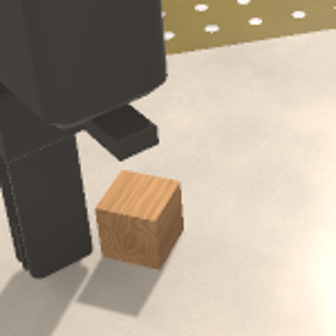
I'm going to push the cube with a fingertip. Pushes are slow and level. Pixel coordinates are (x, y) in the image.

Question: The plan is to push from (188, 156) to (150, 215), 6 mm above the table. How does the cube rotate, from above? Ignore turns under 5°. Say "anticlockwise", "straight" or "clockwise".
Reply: straight
